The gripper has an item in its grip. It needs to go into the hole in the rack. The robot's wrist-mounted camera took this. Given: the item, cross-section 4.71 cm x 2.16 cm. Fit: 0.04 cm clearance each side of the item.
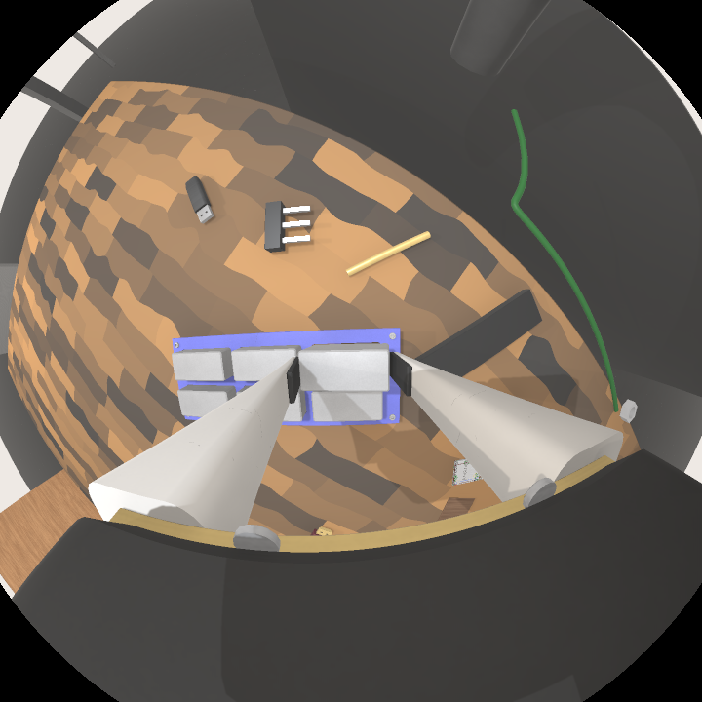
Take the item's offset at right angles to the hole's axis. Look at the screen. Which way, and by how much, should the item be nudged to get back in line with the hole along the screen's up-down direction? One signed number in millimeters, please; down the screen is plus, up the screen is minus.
+2.4 mm
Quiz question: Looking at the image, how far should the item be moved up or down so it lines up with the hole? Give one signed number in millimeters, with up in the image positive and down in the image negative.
-2.4 mm
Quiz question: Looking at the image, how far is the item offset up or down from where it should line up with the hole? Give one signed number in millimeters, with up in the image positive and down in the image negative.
+2.4 mm
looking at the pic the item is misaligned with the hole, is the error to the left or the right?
to the right
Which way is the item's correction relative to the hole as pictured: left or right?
Left
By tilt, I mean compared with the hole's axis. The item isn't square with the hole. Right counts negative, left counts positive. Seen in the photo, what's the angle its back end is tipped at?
7°
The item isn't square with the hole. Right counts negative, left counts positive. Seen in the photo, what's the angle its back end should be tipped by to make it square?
-7°
